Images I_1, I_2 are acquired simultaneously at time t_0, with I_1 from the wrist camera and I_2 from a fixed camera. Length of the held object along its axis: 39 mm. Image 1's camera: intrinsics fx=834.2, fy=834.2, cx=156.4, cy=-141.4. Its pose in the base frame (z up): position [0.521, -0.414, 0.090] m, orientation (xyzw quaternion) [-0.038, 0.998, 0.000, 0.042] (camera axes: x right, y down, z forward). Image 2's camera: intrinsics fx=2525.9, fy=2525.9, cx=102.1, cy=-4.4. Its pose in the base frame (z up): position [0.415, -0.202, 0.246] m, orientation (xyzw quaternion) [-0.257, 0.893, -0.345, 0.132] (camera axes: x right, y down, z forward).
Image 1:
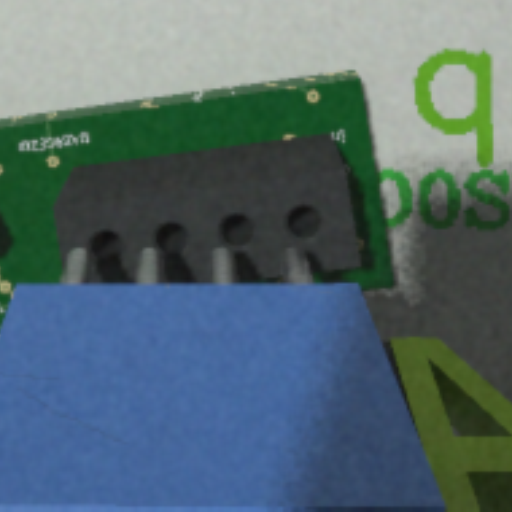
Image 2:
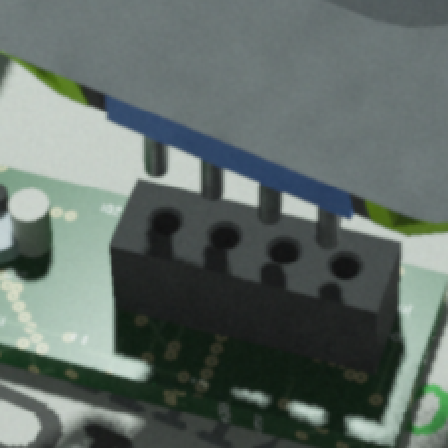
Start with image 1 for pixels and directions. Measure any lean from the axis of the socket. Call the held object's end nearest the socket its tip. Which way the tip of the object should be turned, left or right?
It should be turned to the right.
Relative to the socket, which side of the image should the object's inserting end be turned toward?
Right
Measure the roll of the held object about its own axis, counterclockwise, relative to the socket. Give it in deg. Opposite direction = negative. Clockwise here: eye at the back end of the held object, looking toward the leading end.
-8
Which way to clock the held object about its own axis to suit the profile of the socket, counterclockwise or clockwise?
Counterclockwise
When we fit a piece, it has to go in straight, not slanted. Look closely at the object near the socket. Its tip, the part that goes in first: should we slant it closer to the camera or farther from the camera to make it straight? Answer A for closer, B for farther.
B
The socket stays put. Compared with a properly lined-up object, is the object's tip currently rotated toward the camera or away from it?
The tip is rotated 2° toward the camera.
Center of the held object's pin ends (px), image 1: (185, 261)
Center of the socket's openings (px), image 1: (204, 236)
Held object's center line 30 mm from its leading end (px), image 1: (189, 465)
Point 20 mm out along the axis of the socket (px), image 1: (198, 329)
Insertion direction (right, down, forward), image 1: [0.08, 0.00, 1.00]
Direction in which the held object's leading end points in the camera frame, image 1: [0.03, -0.04, 1.00]
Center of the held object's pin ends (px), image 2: (241, 202)
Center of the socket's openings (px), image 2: (254, 243)
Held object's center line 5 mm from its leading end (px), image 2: (241, 179)
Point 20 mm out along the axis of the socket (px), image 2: (252, 142)
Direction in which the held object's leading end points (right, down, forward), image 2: [0.03, 0.64, 0.77]
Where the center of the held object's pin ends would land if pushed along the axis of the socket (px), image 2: (242, 236)
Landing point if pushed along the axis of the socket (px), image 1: (188, 233)
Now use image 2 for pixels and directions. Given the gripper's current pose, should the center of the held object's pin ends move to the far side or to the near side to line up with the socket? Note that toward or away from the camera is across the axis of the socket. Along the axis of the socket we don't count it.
Near side
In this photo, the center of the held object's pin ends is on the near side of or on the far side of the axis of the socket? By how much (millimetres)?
Far side, 1 mm
